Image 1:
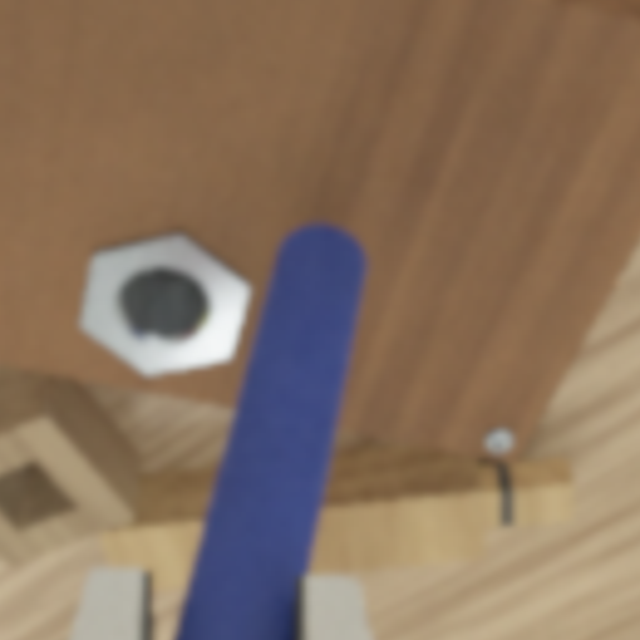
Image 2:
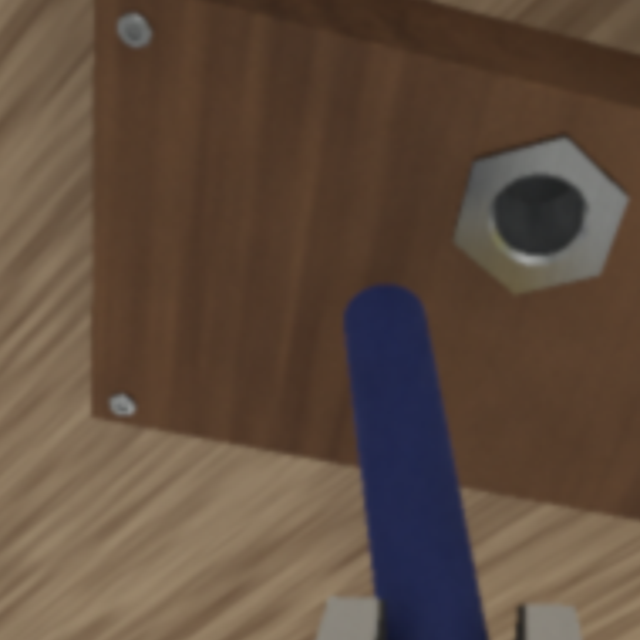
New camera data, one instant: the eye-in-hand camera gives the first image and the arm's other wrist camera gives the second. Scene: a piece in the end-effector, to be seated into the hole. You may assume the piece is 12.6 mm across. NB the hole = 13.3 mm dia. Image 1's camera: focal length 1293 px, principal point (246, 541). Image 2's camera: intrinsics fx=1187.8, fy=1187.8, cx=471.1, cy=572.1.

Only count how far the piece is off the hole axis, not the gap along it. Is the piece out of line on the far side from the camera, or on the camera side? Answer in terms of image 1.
On the camera side, 14 mm.
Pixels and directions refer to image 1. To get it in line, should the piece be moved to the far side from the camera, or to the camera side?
To the far side from the camera, 14 mm.
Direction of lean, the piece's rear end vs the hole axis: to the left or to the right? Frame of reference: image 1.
Left
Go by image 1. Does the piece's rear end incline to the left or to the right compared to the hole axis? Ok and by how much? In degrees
9° left
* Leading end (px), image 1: (321, 263)
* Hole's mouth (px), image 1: (163, 307)
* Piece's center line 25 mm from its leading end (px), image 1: (294, 379)
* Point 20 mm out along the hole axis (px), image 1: (154, 396)
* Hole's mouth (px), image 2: (539, 220)
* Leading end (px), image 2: (384, 319)
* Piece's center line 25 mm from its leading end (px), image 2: (401, 427)
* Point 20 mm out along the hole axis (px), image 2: (542, 300)
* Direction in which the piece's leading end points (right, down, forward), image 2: [-0.14, -0.73, 0.67]
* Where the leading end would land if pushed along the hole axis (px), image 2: (387, 294)
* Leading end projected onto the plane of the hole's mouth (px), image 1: (320, 235)
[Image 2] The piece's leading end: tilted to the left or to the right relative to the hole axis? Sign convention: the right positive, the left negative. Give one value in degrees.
-9
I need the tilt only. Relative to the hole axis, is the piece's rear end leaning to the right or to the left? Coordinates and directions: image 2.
Right
